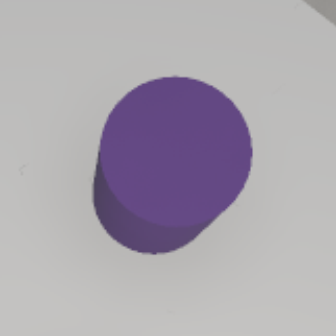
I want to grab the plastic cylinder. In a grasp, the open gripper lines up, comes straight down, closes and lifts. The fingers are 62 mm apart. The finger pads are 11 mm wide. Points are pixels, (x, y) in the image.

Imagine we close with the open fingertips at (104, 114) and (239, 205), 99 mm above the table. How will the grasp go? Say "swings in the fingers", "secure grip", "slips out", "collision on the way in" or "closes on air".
secure grip
